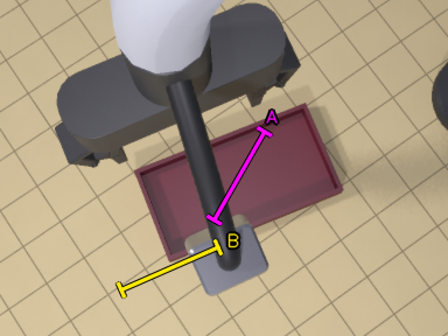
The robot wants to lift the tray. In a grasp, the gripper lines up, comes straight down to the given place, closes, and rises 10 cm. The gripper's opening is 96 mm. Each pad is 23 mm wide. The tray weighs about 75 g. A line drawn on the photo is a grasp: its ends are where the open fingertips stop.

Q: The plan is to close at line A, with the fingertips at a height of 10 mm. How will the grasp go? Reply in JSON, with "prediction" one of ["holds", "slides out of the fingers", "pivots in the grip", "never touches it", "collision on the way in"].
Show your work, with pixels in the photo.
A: Open fingertips: (214, 220) and (264, 131)
Way in: a finger hits the tray at (254, 123).
Answer: {"prediction": "collision on the way in"}
